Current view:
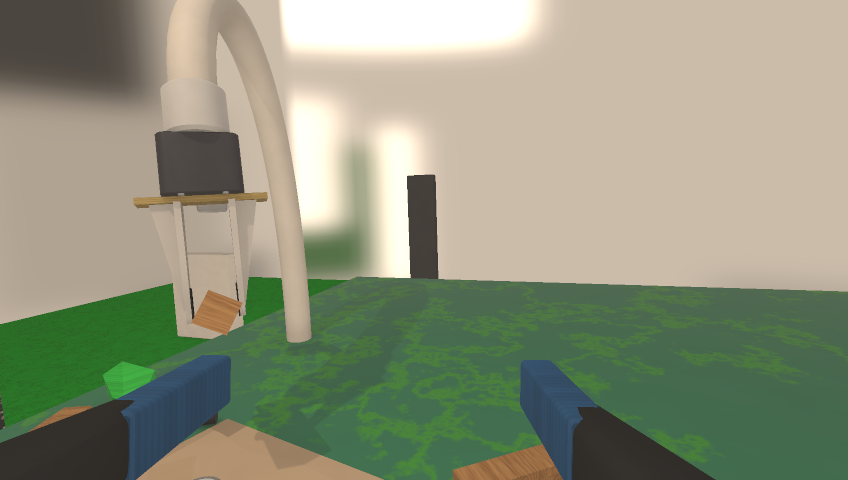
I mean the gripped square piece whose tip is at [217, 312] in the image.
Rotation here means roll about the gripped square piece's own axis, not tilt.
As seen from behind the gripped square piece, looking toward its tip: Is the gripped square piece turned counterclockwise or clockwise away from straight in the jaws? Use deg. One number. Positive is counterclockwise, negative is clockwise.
31
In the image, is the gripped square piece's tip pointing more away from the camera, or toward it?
toward
